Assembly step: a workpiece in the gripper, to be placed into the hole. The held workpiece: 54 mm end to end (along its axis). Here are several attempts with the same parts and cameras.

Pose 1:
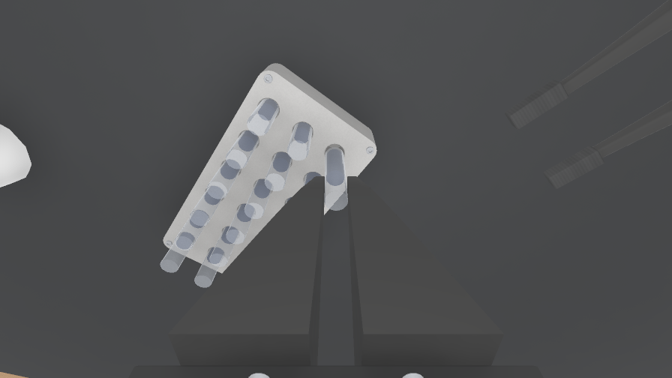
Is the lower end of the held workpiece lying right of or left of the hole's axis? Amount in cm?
0.01 cm left
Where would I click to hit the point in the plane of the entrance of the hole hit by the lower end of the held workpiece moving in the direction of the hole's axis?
[334, 153]
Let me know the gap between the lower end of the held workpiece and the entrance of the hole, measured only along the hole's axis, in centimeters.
0.25

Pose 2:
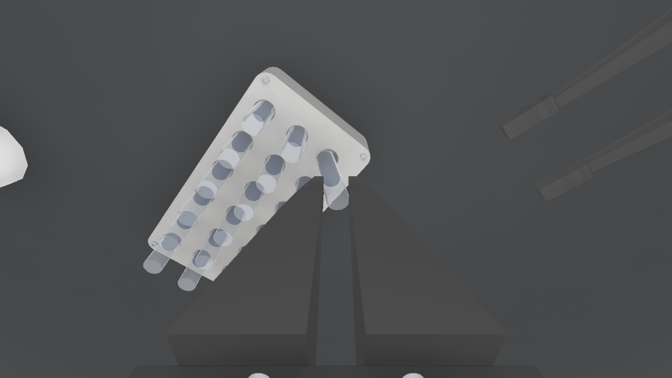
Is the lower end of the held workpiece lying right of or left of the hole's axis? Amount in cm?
0.25 cm left
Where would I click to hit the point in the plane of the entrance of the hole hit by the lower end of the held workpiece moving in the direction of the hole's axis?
[324, 156]
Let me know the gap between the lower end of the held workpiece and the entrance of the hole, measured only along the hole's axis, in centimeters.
0.11

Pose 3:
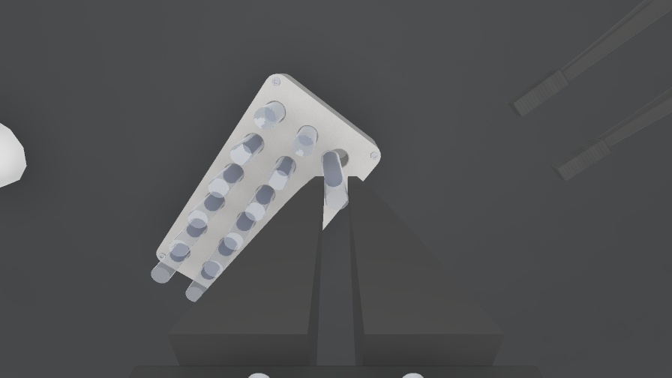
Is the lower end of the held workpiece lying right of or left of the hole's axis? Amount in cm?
0.57 cm left
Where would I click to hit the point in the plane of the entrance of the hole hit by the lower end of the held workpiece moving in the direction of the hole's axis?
[330, 157]
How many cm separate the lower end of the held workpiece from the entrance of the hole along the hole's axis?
Unclear when looking along the axis: roughly 0.00 to 1.20 cm. A look from the side would help.

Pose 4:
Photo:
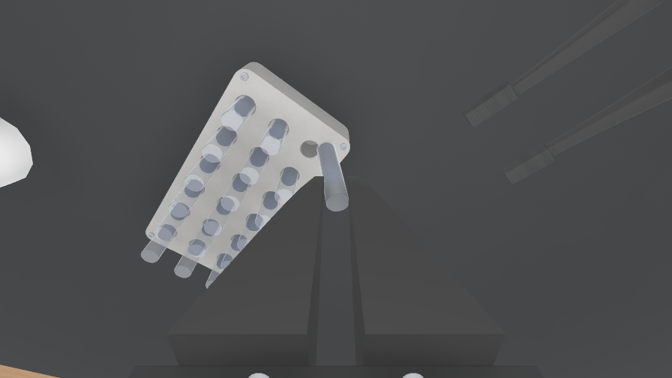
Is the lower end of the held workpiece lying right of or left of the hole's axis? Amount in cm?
1.06 cm right
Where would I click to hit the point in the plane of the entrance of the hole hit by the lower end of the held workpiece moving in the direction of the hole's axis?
[326, 140]
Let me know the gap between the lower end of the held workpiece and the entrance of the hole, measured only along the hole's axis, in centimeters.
1.24

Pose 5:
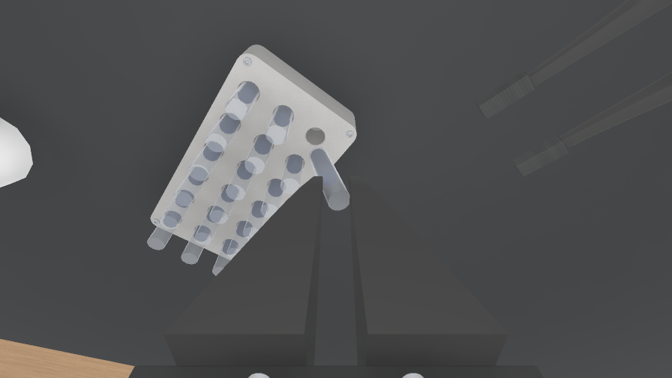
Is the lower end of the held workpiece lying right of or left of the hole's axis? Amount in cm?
0.29 cm right
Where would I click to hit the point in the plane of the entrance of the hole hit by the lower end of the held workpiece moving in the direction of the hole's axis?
[318, 145]
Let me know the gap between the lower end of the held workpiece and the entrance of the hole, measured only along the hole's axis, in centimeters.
1.33

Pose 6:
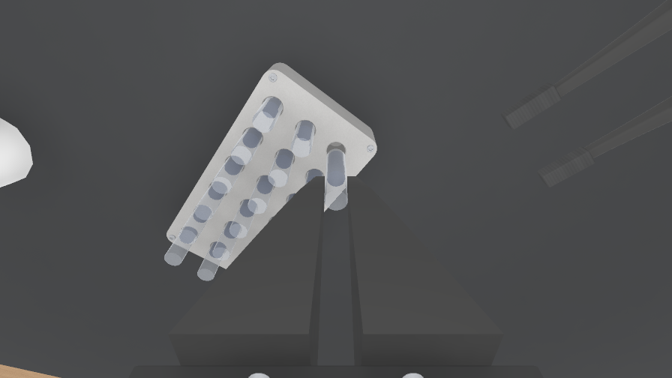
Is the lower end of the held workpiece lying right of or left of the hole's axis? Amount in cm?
0.00 cm
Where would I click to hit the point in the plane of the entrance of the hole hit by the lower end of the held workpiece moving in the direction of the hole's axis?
[336, 151]
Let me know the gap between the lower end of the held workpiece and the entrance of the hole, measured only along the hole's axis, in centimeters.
0.89

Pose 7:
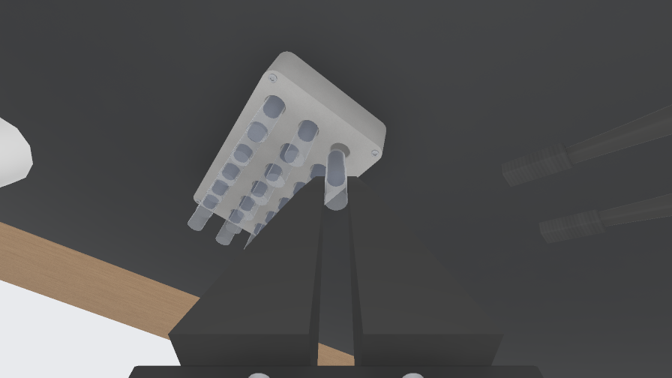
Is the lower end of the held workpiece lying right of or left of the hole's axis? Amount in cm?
0.13 cm left
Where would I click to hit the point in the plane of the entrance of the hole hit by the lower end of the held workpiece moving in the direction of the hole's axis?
[337, 153]
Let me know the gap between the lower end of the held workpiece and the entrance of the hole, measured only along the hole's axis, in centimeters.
0.40

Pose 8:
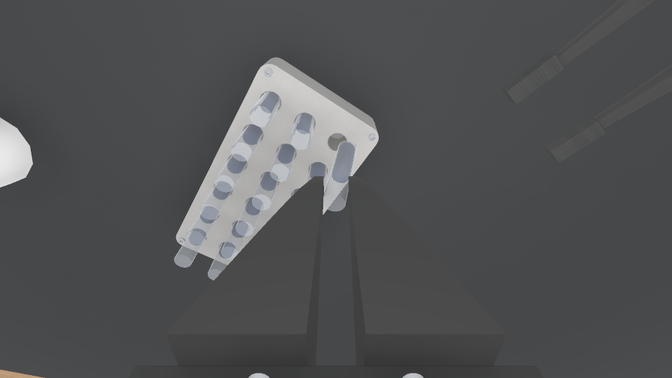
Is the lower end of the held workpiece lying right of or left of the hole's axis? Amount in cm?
0.66 cm right
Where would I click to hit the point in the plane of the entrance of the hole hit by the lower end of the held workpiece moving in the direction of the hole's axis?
[347, 142]
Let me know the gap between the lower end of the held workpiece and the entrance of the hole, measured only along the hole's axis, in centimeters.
0.99
